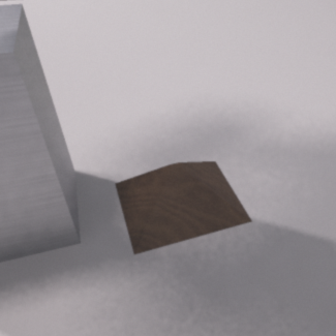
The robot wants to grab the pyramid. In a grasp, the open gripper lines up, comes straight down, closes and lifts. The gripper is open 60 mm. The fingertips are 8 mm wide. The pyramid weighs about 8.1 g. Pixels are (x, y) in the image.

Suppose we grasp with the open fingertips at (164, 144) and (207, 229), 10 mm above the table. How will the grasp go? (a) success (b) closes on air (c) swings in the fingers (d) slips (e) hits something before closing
d
